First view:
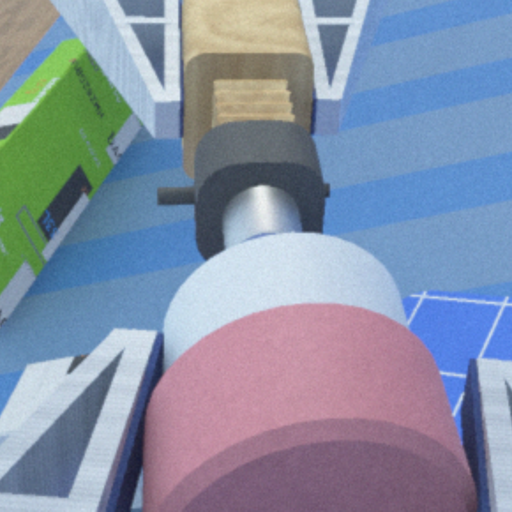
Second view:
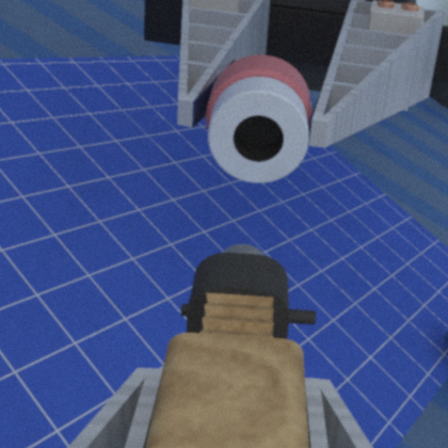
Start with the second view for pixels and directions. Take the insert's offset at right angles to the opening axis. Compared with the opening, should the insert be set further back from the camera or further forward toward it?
Further forward
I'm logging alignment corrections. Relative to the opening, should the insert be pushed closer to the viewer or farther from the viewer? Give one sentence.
It should be pushed closer to the viewer.
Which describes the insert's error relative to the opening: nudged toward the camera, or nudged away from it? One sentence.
It's nudged away from the camera.
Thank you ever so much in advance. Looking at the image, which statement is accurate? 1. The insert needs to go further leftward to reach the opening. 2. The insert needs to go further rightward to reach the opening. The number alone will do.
2
